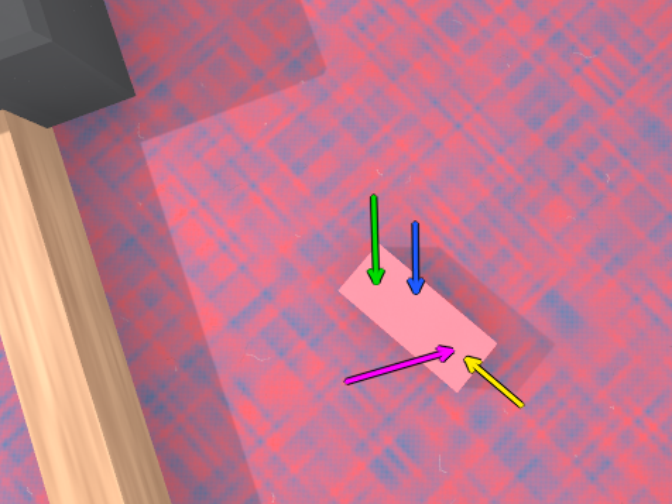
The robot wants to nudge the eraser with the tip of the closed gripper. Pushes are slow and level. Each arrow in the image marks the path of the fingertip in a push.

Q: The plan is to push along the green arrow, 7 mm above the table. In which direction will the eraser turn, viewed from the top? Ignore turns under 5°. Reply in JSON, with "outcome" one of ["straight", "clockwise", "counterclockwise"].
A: {"outcome": "counterclockwise"}

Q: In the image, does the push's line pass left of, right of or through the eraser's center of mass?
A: Left of it
